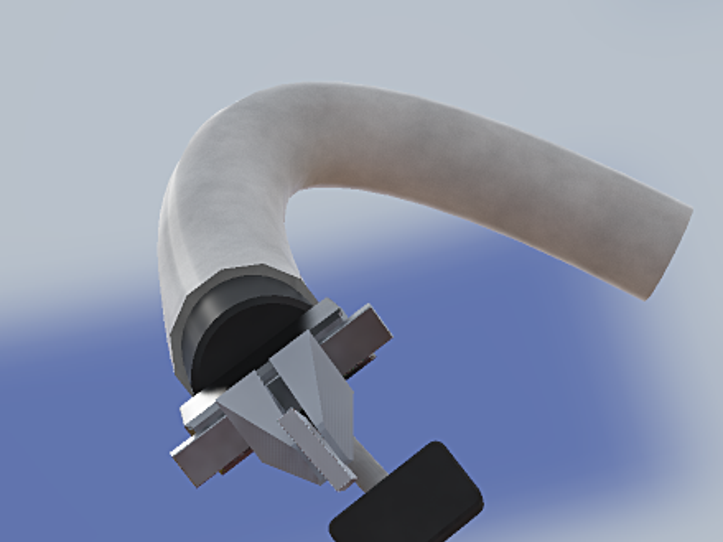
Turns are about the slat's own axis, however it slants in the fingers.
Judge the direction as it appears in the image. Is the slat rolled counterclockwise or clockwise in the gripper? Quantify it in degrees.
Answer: Counterclockwise, 4°

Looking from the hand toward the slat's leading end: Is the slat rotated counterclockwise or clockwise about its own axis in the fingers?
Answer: Clockwise

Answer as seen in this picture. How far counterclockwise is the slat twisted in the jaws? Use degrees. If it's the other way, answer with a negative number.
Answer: 4
